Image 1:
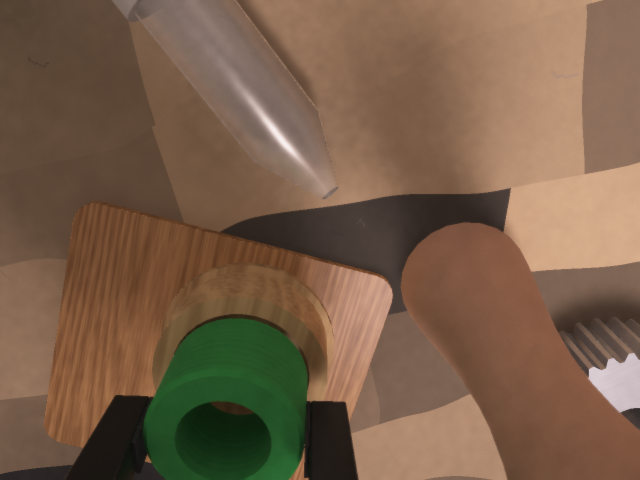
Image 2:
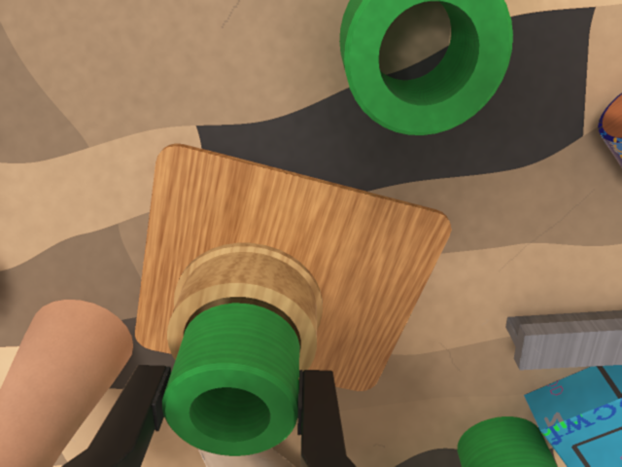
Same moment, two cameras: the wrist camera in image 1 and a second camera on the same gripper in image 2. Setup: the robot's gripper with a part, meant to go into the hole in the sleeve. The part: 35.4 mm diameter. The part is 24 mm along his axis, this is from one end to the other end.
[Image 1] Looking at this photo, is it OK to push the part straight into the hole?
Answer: Yes. It's lined up and straight, so guide it straight in.
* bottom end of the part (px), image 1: [239, 380]
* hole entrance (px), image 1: [240, 376]
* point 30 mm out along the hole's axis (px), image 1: [221, 454]
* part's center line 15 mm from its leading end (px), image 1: [229, 416]
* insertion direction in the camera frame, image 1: [0.00, -0.32, 0.95]
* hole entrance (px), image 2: [242, 343]
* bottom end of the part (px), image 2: [241, 349]
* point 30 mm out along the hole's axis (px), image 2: [227, 427]
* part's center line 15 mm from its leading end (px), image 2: [234, 388]
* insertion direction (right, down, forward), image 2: [0.01, -0.51, 0.86]
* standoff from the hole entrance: 2.2 mm
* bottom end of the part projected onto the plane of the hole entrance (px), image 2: [242, 344]
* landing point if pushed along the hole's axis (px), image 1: [240, 375]
